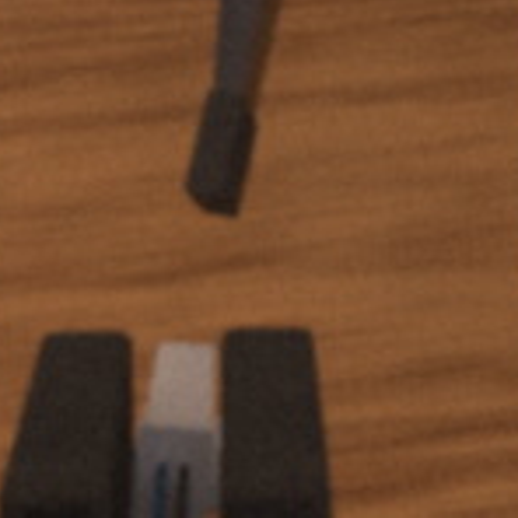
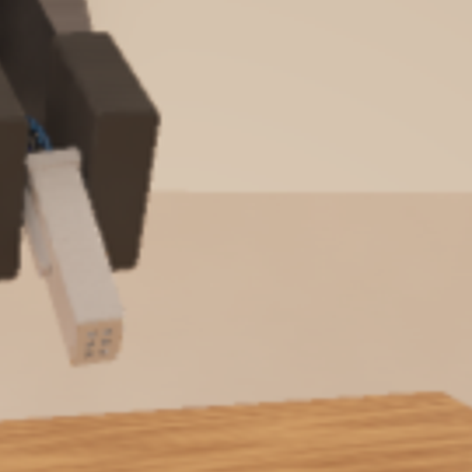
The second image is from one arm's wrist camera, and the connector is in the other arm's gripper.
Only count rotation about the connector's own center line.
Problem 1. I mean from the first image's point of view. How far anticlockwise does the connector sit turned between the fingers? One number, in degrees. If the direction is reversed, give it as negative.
-5
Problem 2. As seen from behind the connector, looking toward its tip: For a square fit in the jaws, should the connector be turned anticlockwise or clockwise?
anticlockwise
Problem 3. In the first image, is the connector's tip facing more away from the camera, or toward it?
away
